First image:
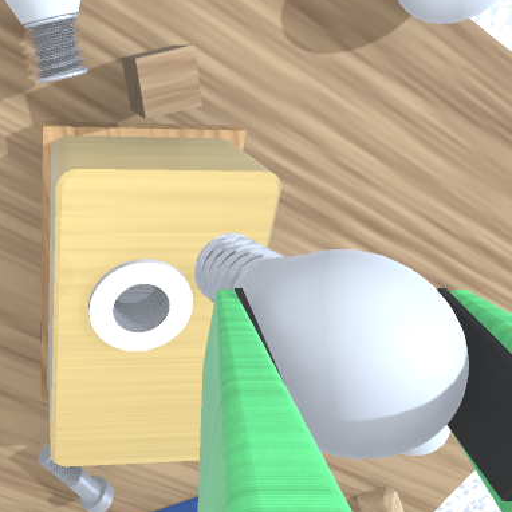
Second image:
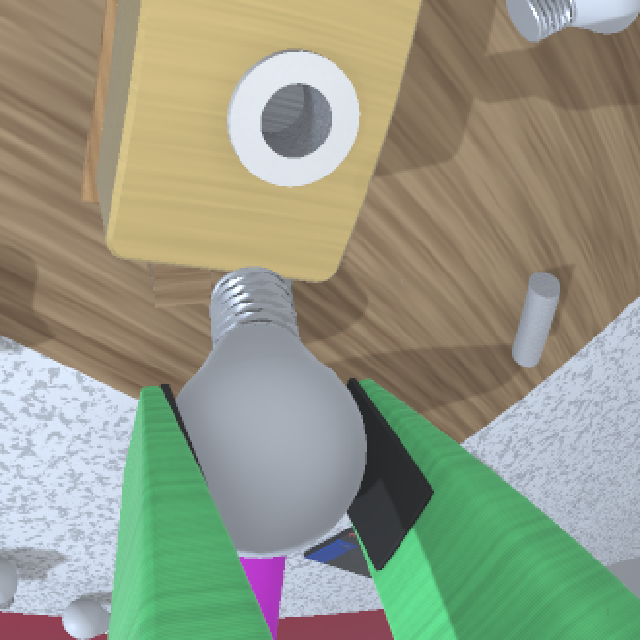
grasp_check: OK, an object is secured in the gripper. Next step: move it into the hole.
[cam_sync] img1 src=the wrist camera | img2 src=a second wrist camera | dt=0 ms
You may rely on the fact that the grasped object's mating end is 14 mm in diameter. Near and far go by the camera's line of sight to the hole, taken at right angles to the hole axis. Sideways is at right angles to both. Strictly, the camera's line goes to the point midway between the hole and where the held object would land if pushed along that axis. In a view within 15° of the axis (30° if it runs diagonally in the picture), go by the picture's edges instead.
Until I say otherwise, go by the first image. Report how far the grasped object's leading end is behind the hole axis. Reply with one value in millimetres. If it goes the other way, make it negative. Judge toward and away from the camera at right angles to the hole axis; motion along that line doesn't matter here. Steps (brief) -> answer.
The first image: leading end at [225, 265], hole at [141, 308]
The second image: leading end at [251, 297], hole at [297, 121]
Let g be the gap along the axis, d the offset away from the first image's camera, and s the offset to the right in the first image
s ≈ 20.3 mm
In the first image it looks -2.5 mm out along the axis: 0.58 g + 0.81 d - 0.11 s = -2.5
In the second image it looks 13.7 mm out along the axis: 0.48 g - 0.74 d - 0.46 s = 13.7
Solving: g = 22.6 mm, d = -16.5 mm
Answer: -16.5
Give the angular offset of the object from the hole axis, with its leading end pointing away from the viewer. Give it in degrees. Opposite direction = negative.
+1
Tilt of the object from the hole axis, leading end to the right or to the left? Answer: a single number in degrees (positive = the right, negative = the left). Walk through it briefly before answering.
Leading end at [225, 265]
30 mm back along its center line: [339, 347]
If it were straight, that would be at [301, 369]
The difference has a component of 44.0 px to the right
At about 7.56 px/mm, that's 44.0 / 7.56 = 5.8 mm
Its rear end leans asin(5.8 / 30) = 11° that way, so its leading end points to the left
Answer: -11
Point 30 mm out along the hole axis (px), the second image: [370, 194]
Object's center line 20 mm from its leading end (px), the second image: [259, 390]
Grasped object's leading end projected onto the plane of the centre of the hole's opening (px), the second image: [220, 230]
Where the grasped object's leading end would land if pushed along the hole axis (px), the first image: [191, 219]
